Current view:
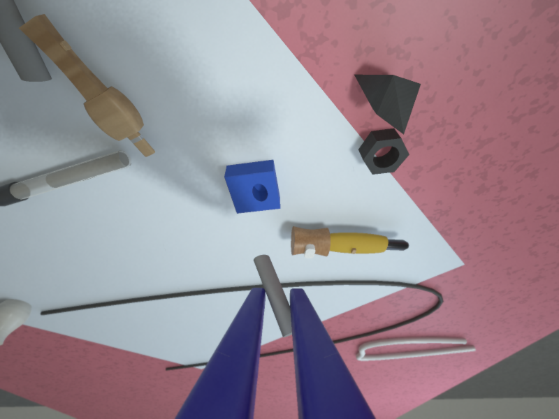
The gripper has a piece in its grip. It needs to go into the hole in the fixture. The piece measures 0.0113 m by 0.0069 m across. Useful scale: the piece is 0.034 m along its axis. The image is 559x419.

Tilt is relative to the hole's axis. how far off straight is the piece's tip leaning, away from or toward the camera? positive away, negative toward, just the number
-15°
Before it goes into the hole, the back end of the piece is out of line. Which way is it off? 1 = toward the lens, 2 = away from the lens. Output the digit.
2
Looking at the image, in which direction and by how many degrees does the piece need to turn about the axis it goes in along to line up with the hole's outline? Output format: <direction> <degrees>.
clockwise 18
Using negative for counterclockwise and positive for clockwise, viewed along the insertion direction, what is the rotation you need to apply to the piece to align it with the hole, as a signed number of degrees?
+18°
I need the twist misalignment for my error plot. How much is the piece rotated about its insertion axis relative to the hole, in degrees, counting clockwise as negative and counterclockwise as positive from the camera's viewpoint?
18°
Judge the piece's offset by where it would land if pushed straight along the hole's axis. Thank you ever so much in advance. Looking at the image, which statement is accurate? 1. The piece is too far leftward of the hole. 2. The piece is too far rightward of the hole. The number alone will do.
2
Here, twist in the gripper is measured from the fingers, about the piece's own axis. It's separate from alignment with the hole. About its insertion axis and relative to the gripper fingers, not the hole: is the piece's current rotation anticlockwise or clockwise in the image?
anticlockwise
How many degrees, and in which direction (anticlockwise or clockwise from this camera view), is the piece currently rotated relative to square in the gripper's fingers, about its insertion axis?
23°, anticlockwise
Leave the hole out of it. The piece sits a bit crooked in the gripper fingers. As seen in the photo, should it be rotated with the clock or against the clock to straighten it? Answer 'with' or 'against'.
with
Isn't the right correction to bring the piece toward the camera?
Yes
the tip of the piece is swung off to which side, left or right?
left
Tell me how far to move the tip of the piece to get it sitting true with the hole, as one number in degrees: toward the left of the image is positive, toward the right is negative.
-23°
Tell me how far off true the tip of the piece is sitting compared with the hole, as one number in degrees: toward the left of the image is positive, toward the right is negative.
23°
